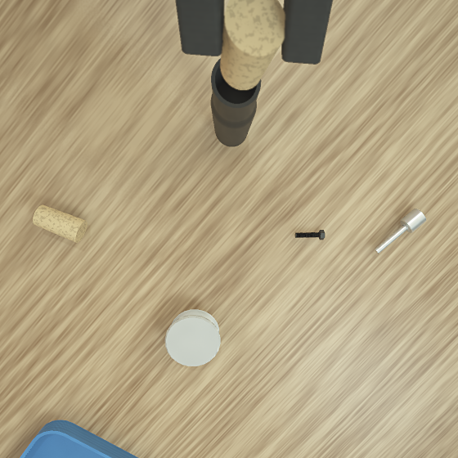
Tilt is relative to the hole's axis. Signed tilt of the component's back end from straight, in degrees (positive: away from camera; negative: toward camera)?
+5°
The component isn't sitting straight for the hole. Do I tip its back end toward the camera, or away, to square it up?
Toward
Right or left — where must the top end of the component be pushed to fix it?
It must be pushed to the left.
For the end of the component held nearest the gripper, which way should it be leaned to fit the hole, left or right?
left
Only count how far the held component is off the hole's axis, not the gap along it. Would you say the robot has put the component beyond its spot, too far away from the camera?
No
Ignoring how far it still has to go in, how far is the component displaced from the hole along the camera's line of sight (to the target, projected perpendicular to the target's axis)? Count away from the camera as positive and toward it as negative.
-1.1 mm
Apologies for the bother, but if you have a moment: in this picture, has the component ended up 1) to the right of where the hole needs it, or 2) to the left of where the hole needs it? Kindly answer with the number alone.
1
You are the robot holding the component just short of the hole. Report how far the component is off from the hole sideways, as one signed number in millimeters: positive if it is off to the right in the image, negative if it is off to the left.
+1.3 mm
